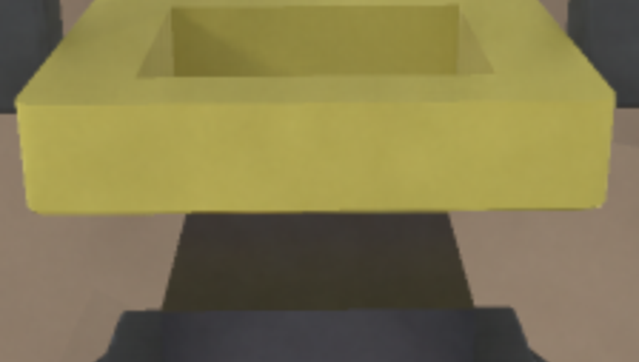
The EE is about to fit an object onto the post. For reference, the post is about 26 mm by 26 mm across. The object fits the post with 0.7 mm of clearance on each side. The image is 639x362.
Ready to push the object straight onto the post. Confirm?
Yes. It's lined up and straight, so push it straight on.

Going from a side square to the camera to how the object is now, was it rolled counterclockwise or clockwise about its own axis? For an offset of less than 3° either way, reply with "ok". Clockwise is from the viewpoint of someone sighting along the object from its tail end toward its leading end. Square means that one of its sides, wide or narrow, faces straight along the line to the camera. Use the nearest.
ok

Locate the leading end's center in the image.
[316, 131]

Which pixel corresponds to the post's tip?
[317, 252]

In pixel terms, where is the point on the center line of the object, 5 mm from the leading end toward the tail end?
[315, 75]

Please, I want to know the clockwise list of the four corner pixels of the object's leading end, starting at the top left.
[106, 74], [524, 70], [611, 211], [22, 217]

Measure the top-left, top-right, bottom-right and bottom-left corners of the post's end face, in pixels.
[187, 206], [446, 204], [475, 308], [160, 311]

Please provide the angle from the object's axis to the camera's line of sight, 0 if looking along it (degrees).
73.8°

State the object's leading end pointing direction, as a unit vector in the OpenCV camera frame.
[0.01, 0.91, 0.42]

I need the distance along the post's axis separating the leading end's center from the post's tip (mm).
11.4 mm

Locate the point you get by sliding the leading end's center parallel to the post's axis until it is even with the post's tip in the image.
[317, 252]

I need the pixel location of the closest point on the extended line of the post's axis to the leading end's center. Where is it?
[316, 131]

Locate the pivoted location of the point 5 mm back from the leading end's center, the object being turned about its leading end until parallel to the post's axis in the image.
[315, 75]
